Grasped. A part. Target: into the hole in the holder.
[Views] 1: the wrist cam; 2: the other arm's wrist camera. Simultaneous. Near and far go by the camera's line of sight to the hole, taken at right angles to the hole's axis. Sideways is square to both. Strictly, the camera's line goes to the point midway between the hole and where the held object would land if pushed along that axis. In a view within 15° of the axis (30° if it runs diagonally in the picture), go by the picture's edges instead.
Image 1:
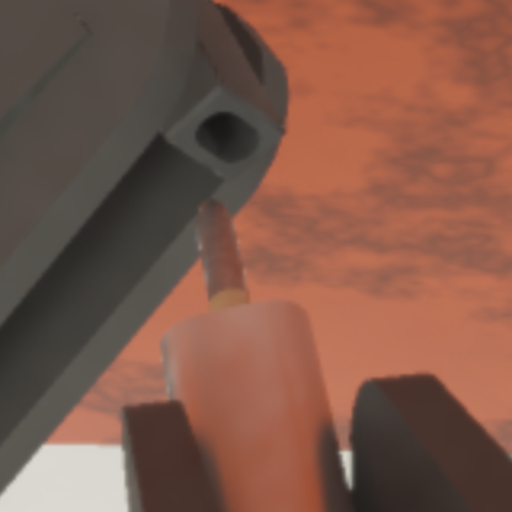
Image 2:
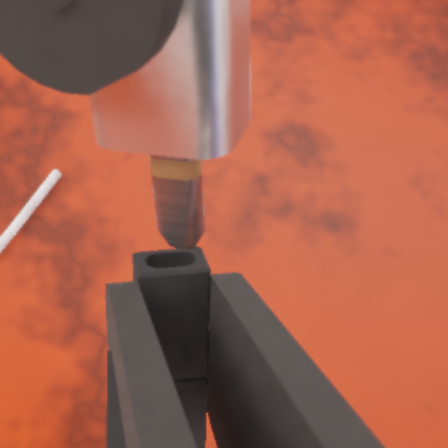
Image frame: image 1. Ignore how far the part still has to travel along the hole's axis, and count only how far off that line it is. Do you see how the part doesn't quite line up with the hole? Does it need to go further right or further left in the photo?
It needs to go further right.

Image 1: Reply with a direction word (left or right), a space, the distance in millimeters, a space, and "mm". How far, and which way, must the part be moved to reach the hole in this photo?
right 3.9 mm

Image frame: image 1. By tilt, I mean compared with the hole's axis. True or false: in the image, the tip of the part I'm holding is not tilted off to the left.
True

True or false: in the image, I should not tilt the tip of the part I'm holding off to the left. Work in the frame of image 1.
False

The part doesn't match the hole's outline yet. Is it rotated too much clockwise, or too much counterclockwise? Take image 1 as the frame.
It's rotated too much clockwise.

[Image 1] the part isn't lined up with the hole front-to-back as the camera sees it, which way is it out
back, away from the camera

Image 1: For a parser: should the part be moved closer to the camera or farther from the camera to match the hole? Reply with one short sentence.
It should be moved closer to the camera.
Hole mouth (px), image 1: (228, 137)
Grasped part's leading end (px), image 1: (212, 213)
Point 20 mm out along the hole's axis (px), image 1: (320, 312)
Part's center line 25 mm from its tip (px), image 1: (262, 468)
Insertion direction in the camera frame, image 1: [-0.28, -0.76, 0.59]
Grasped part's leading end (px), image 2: (182, 243)
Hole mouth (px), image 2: (170, 259)
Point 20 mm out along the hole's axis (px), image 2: (170, 109)
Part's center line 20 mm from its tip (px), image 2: (169, 94)
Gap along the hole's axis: 4.6 mm
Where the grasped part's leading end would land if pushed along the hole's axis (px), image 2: (182, 276)
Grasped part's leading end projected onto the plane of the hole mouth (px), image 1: (194, 176)

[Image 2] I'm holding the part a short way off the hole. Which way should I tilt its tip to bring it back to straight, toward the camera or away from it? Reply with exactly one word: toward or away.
toward
